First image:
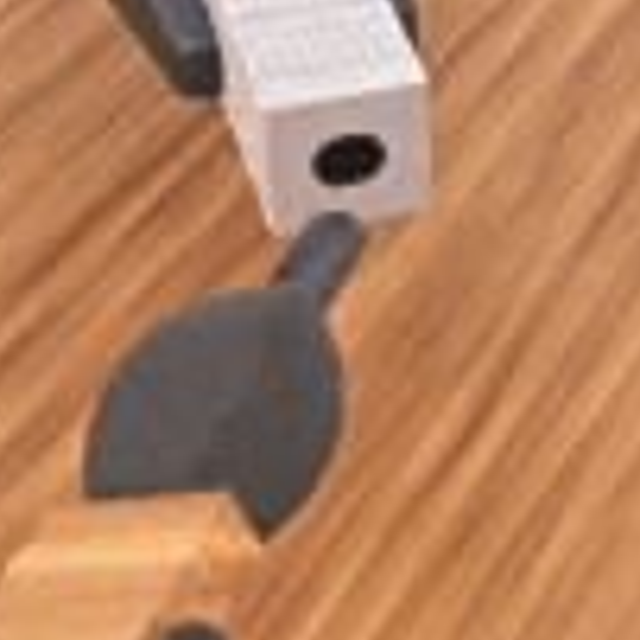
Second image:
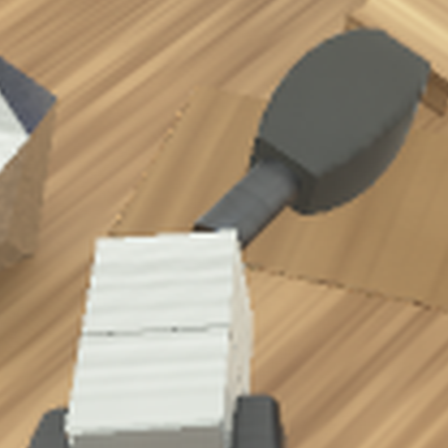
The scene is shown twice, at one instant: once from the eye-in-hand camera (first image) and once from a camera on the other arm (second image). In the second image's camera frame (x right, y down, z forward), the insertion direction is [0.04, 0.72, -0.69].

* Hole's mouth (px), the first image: [349, 160]
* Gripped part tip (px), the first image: [336, 233]
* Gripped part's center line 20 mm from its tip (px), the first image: [234, 397]
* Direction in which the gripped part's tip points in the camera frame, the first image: [0.33, -0.68, 0.65]
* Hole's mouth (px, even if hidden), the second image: [177, 281]
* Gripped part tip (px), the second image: [212, 242]
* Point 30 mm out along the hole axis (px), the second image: [197, 99]
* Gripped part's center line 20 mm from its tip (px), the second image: [325, 133]
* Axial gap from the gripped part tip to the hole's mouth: 7 mm
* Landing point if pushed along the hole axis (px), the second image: [208, 289]
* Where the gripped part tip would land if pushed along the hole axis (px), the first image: [315, 181]

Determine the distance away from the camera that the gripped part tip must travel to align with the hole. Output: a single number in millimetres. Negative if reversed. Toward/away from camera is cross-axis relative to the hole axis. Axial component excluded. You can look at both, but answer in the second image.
-1

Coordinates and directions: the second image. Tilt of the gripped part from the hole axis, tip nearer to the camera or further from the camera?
Further

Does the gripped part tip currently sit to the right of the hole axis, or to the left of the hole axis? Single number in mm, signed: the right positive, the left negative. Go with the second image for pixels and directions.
3

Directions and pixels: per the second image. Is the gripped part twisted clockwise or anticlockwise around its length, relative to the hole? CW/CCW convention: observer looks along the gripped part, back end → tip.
Anticlockwise

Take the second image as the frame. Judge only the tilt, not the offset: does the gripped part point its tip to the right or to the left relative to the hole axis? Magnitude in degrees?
33° left
